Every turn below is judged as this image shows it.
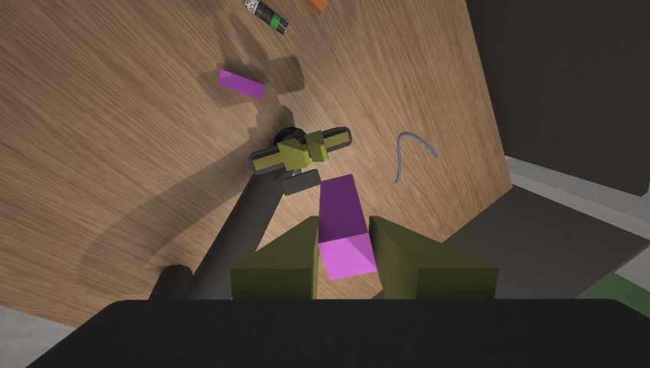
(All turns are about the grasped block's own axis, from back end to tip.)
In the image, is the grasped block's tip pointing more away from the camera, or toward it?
Away
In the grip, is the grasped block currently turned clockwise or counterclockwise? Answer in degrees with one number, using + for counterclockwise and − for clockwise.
+15
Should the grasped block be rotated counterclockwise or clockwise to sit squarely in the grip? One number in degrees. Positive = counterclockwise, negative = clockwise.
-15
